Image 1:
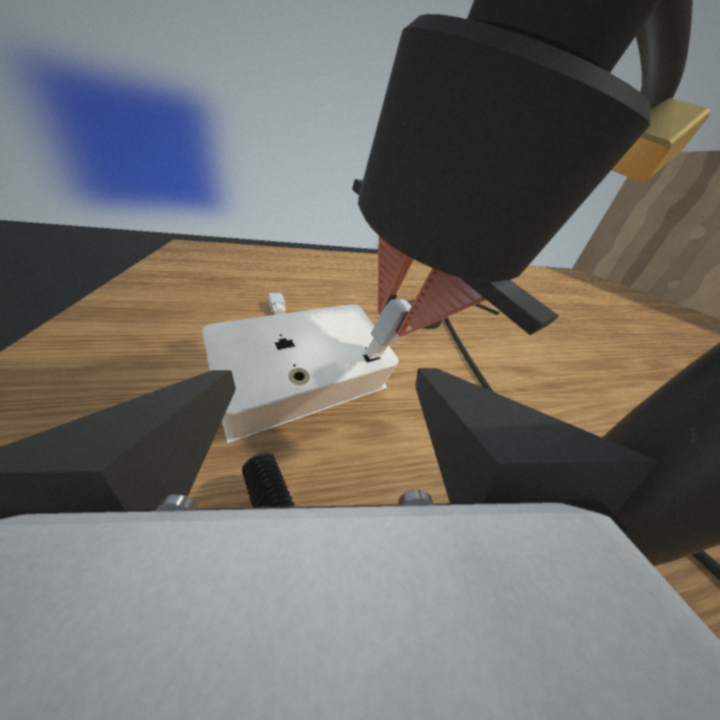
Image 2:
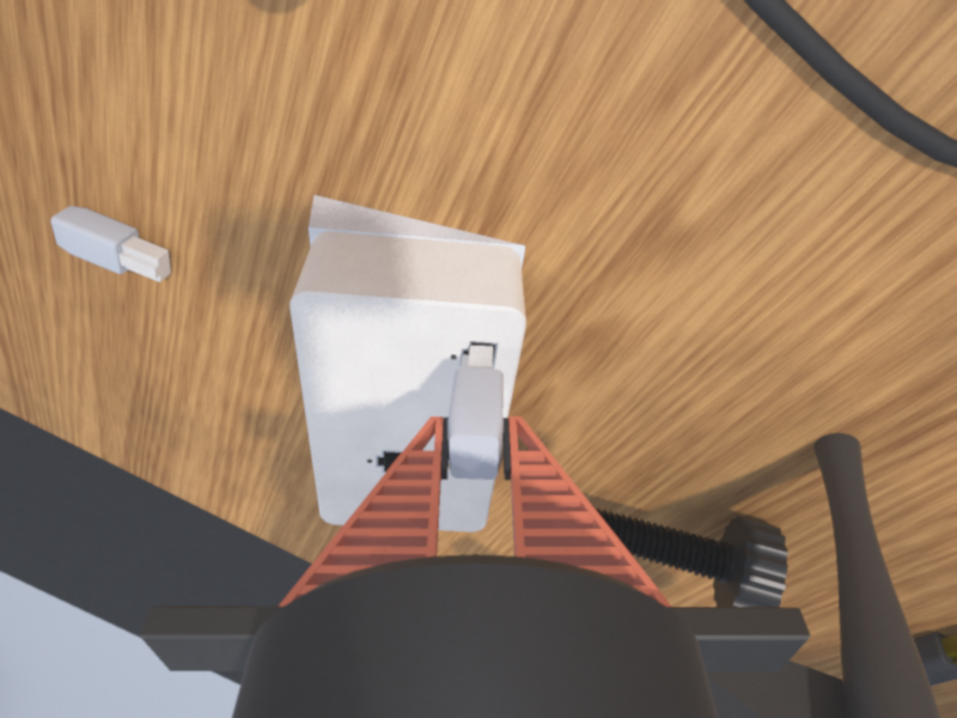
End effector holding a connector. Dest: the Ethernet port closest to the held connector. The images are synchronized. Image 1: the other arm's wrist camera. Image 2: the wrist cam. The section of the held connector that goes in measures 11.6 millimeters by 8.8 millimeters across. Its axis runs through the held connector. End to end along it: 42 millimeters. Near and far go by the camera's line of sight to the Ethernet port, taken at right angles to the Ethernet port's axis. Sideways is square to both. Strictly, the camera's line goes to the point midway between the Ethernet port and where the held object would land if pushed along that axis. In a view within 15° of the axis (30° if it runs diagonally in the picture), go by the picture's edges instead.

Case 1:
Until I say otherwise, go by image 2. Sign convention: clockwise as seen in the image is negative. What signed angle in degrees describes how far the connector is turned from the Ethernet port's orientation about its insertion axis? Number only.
5
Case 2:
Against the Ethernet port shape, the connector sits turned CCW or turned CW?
CCW
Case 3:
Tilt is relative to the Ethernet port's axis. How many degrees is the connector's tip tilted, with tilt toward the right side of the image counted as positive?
2°
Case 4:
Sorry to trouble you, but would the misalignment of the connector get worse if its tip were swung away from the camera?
Yes
